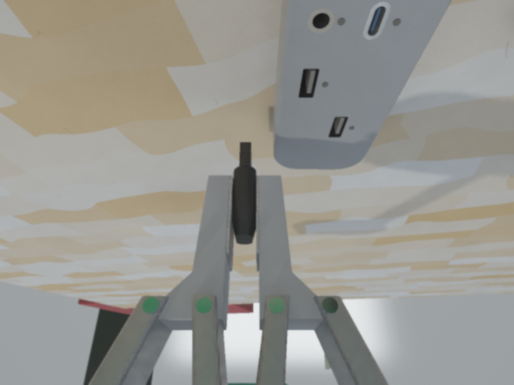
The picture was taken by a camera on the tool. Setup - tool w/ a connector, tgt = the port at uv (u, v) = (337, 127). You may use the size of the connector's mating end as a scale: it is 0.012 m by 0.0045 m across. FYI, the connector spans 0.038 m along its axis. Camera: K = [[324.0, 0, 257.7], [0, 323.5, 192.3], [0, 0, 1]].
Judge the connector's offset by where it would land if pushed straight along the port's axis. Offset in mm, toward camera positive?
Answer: -4.4 mm
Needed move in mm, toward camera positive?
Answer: 4.4 mm
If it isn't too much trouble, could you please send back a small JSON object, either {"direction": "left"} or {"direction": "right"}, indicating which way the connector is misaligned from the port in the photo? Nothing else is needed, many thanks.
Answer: {"direction": "left"}
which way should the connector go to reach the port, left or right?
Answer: right
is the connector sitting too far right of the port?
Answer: no
